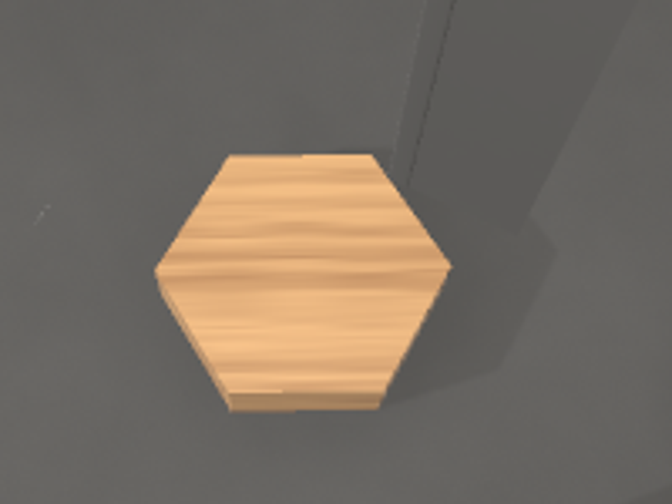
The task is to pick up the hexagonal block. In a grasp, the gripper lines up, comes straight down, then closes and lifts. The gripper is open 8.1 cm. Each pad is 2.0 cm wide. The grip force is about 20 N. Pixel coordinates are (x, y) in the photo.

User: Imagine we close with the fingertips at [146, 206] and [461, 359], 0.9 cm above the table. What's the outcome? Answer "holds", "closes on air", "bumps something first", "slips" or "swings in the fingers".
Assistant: holds
